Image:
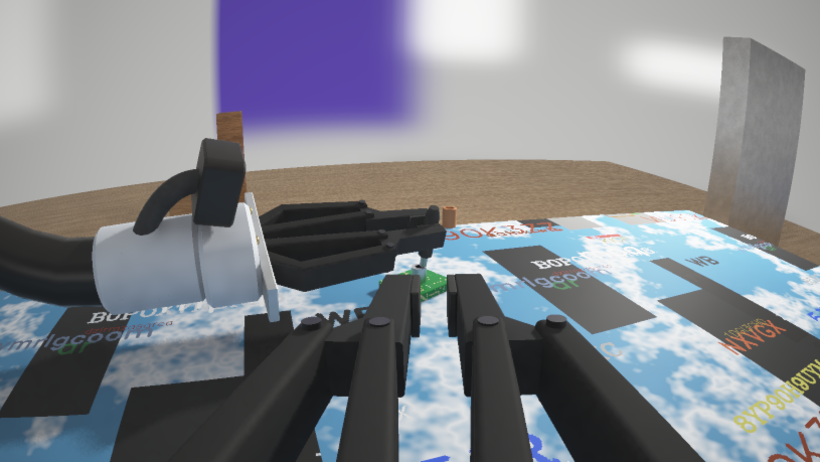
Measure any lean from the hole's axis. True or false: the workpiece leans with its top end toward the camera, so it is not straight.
True
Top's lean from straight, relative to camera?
14° toward the camera.
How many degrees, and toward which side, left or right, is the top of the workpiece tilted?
8 degrees, right
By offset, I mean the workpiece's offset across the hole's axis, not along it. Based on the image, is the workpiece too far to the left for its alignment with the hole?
No
